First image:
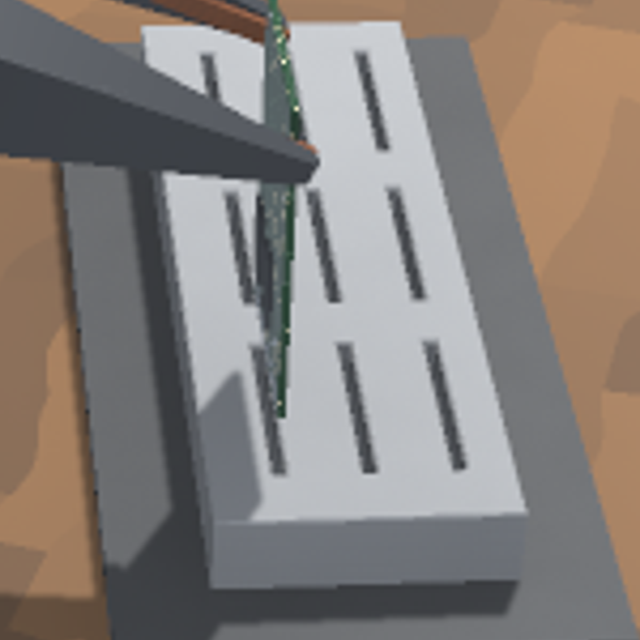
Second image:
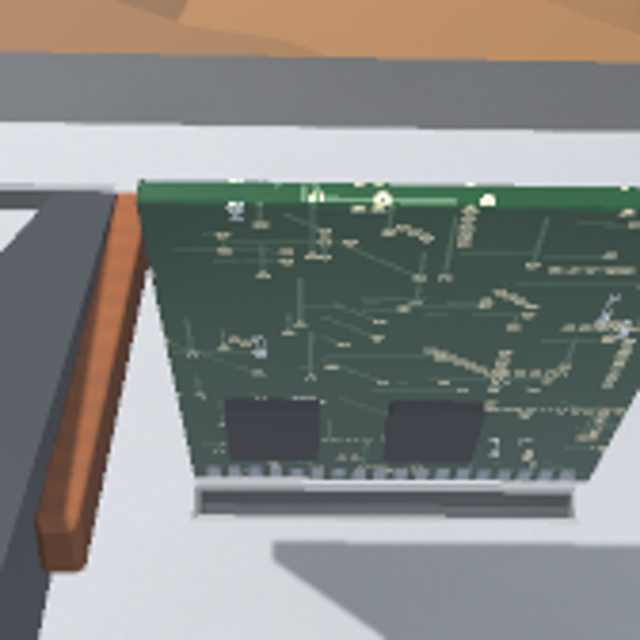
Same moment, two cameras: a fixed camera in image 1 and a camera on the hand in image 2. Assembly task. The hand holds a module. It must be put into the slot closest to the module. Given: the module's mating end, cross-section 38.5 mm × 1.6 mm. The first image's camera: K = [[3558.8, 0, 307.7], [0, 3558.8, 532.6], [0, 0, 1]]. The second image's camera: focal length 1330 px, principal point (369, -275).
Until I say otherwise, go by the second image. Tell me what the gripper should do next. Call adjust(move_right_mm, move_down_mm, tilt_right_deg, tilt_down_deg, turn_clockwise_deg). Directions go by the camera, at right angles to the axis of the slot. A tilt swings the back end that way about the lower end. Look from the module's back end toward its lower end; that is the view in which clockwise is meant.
adjust(0.1, -0.2, 0, 0, 0)
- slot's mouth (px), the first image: (267, 408)
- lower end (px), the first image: (269, 354)
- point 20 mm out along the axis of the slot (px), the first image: (272, 317)
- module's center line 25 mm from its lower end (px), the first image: (274, 237)
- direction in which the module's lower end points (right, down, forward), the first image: [-0.04, 0.79, 0.62]
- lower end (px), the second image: (391, 471)
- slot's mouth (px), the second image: (387, 502)
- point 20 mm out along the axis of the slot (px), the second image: (397, 444)
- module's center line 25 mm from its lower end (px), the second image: (405, 386)
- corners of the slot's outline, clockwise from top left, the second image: (200, 487), (573, 491), (575, 516), (198, 513)
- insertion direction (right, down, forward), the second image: [-0.03, 0.69, 0.72]
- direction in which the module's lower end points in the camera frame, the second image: [-0.03, 0.69, 0.72]
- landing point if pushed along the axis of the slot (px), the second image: (386, 504)
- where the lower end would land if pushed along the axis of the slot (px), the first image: (266, 407)
